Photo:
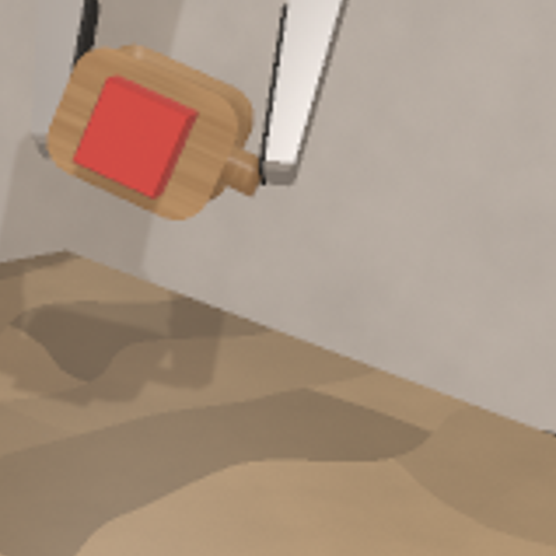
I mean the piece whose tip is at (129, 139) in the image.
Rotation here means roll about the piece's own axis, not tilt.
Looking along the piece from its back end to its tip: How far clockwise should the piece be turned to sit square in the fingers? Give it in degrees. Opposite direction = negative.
18.0
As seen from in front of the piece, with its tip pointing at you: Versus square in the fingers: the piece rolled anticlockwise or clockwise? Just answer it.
clockwise
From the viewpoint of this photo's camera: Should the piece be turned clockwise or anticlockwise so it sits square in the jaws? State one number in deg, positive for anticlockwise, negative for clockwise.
18.0
